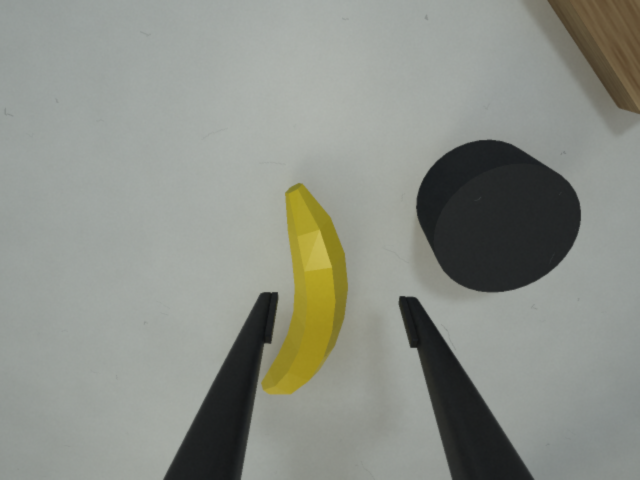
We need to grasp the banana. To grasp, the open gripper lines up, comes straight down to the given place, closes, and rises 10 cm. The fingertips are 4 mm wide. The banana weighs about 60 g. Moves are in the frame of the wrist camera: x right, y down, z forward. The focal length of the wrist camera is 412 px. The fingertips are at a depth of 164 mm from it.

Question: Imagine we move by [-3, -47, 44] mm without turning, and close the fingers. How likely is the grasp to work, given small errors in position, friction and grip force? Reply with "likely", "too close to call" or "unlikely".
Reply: unlikely
